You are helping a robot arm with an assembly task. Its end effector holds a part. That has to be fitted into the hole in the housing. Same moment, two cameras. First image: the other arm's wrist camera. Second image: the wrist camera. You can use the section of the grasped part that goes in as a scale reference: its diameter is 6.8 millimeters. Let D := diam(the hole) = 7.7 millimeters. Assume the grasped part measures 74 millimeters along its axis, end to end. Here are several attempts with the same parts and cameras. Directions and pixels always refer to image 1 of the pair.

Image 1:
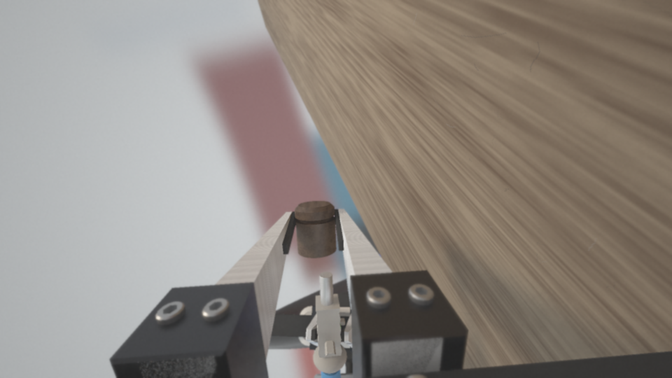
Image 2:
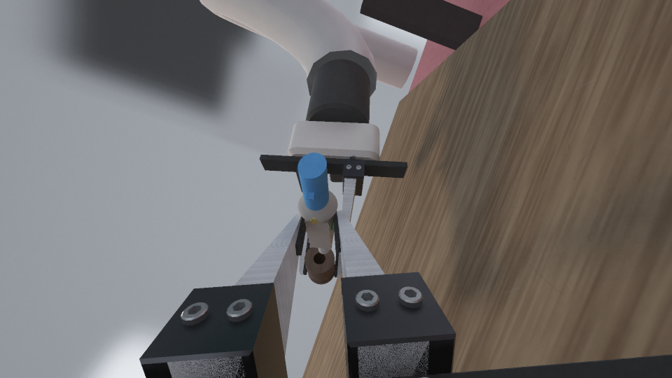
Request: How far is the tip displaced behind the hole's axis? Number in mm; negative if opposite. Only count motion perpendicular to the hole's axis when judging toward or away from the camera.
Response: -0.7
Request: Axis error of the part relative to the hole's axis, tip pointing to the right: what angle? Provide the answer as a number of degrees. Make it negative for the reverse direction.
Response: 0
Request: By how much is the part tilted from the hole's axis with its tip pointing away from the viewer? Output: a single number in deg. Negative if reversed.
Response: 0
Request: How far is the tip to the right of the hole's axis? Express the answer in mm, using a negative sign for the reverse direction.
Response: 3.6
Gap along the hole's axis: 13.6 mm

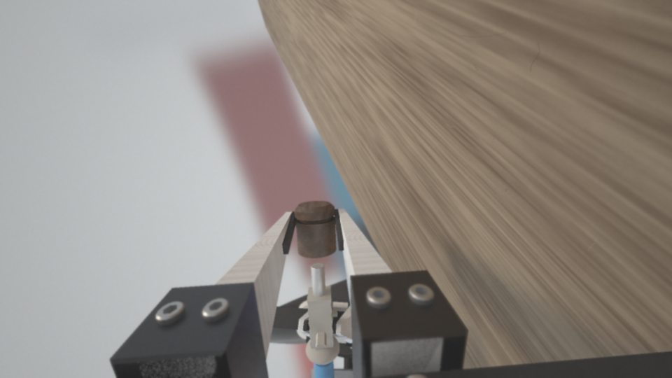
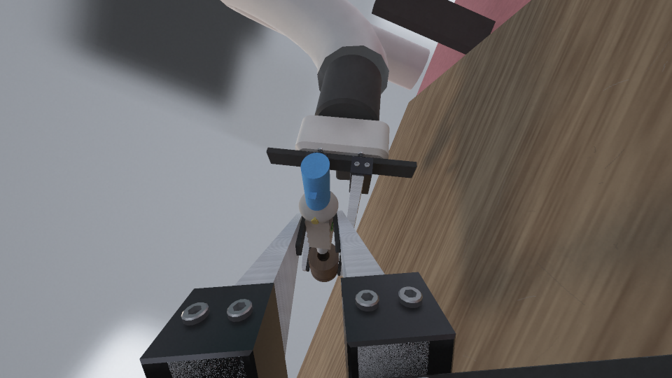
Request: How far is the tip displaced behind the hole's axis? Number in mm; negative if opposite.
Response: -0.2
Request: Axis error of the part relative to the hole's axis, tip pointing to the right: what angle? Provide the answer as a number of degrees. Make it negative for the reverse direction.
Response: 0
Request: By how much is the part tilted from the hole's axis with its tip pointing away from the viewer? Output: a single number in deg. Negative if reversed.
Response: 0
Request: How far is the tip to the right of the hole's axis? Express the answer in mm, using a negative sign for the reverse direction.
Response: -0.3
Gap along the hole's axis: 8.5 mm

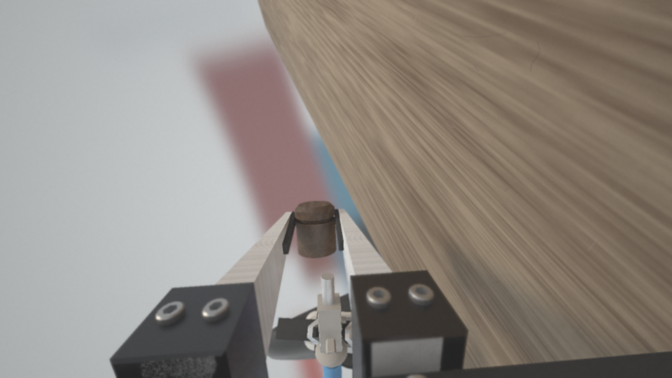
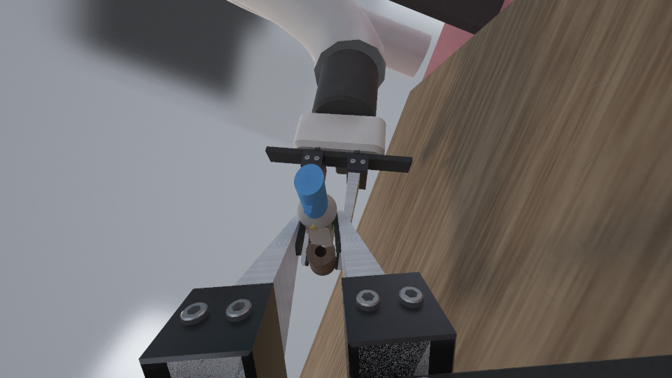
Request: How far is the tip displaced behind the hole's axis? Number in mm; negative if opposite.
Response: -0.8
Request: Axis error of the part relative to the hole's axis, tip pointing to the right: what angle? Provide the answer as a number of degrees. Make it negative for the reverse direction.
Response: 0
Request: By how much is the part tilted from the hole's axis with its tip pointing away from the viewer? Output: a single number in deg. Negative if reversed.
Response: -6
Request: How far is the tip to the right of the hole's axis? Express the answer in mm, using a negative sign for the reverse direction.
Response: 4.4
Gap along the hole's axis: 14.4 mm
